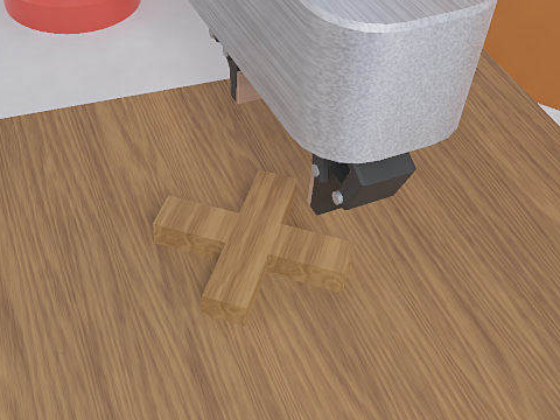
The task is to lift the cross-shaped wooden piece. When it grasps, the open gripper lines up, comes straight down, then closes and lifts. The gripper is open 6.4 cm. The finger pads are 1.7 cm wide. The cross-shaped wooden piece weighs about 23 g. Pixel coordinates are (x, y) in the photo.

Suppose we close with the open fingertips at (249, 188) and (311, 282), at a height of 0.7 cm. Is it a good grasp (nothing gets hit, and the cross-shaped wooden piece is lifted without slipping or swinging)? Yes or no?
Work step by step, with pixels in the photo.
Way in: a finger hits the cross-shaped wooden piece at (330, 269).
Answer: No
